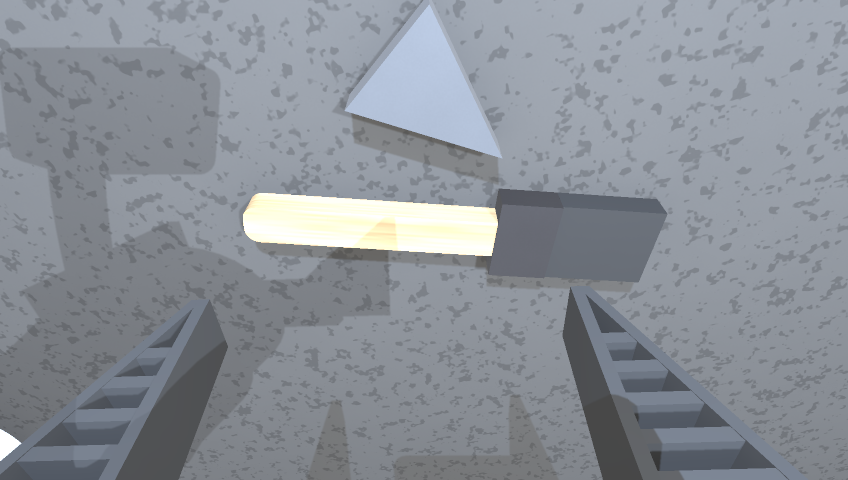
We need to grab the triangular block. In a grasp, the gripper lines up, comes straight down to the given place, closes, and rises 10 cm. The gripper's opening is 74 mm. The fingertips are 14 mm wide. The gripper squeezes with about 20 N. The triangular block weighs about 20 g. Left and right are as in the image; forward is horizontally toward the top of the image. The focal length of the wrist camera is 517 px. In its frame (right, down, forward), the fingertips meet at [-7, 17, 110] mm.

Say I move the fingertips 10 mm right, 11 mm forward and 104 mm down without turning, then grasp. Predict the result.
It's held firmly, and lifts cleanly.
